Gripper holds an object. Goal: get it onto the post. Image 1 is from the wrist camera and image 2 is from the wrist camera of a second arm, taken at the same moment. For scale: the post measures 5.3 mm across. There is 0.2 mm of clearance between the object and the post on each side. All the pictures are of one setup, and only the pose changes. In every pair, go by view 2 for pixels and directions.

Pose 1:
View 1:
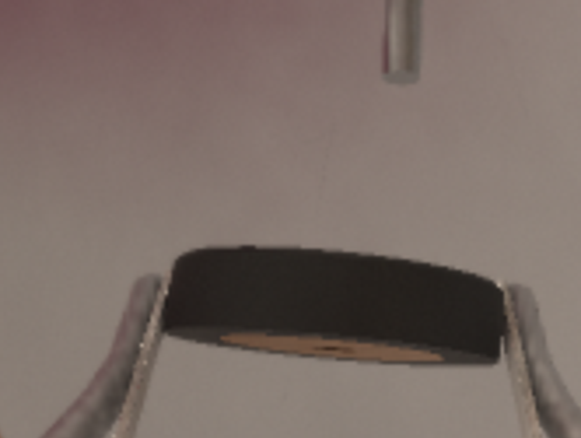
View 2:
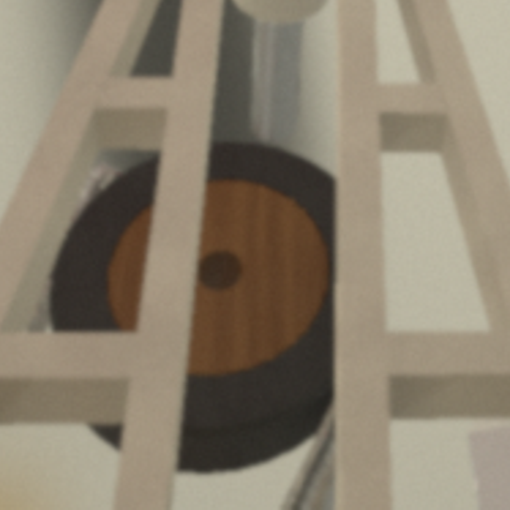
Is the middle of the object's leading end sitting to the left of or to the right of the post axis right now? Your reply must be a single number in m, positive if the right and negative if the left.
-0.0057

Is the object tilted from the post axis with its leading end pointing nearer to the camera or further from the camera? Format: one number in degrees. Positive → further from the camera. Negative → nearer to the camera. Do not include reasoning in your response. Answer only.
-7

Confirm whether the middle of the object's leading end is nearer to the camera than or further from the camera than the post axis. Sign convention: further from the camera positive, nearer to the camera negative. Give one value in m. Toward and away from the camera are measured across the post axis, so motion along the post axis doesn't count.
0.0034

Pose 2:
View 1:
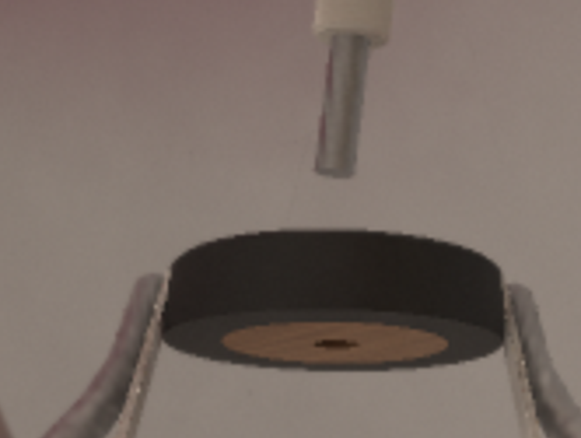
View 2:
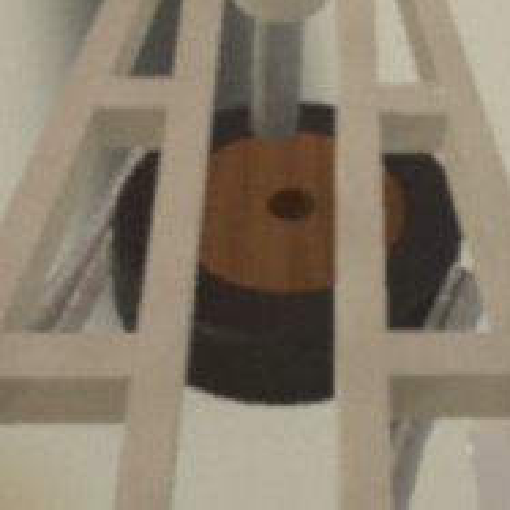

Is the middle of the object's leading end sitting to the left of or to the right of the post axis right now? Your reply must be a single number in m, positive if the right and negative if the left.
0.0025

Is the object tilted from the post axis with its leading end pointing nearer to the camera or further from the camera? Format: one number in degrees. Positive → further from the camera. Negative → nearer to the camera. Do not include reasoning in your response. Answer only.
6

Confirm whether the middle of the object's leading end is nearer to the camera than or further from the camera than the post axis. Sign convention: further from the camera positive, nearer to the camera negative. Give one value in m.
-0.0004

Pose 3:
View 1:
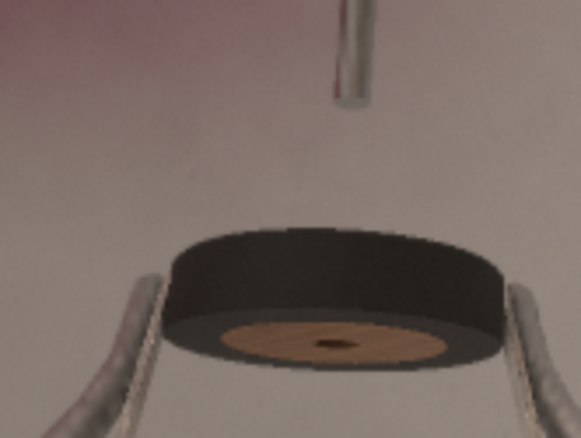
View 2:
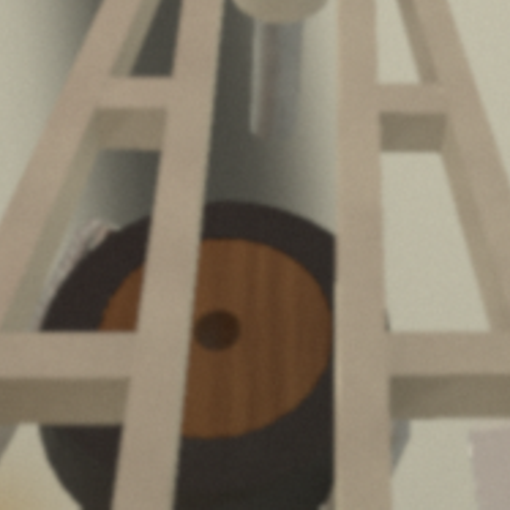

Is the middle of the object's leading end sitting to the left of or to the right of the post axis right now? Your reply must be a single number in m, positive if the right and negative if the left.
-0.0056

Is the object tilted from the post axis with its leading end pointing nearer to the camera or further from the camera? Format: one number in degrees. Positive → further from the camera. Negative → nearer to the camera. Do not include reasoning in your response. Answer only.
-1

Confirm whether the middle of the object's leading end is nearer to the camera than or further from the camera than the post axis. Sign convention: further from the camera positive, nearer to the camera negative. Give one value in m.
-0.0067

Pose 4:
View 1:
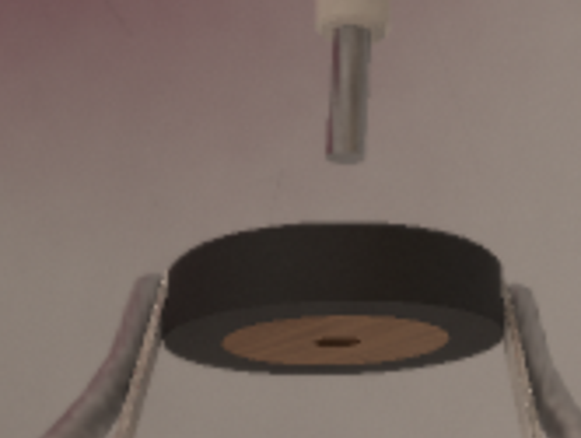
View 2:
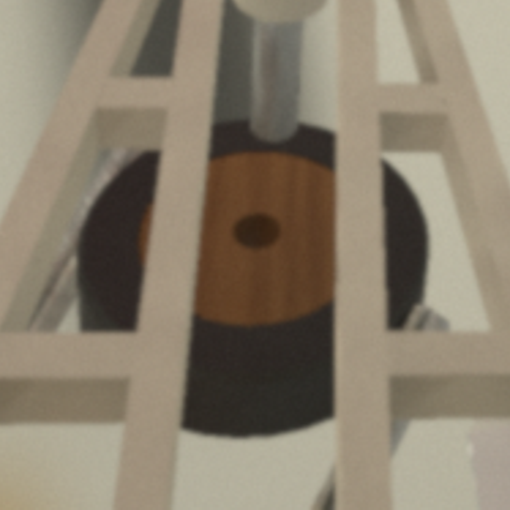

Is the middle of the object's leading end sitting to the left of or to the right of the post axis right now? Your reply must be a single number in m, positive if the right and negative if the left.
-0.0014

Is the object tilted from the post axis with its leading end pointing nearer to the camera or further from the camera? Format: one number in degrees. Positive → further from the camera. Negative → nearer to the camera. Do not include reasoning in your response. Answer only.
3

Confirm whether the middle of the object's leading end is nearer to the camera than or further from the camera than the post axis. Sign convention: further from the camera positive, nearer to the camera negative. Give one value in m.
-0.0014

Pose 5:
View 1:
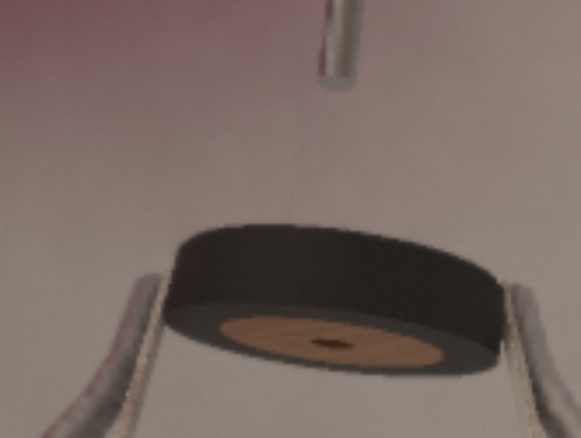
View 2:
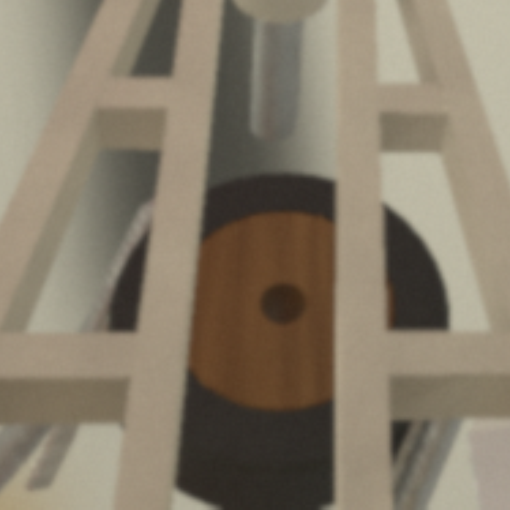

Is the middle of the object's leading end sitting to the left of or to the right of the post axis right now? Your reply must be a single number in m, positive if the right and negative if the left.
0.0023

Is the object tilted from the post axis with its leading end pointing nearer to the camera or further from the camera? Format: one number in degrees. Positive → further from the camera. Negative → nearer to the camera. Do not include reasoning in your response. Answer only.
-4

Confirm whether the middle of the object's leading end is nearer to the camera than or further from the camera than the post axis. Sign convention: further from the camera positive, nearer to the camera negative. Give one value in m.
-0.0029

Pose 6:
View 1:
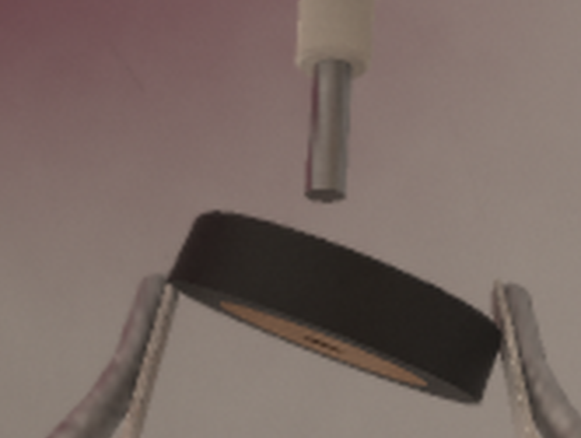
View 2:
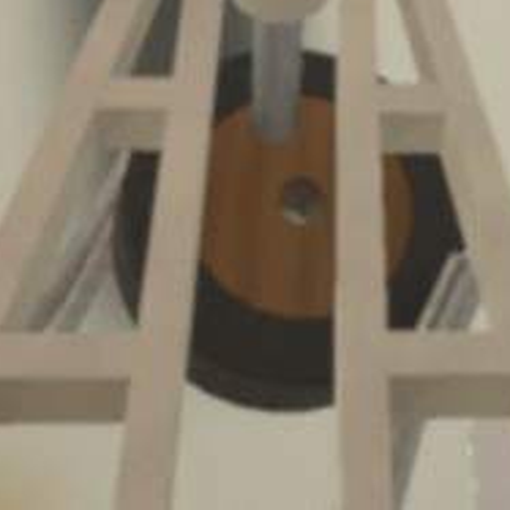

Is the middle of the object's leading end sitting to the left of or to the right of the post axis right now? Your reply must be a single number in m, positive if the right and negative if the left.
0.0037

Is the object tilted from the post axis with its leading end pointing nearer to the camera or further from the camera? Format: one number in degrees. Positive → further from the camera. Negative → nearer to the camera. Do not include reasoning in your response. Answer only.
-18

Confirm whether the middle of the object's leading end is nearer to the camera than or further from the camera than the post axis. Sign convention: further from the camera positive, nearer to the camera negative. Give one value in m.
-0.0016
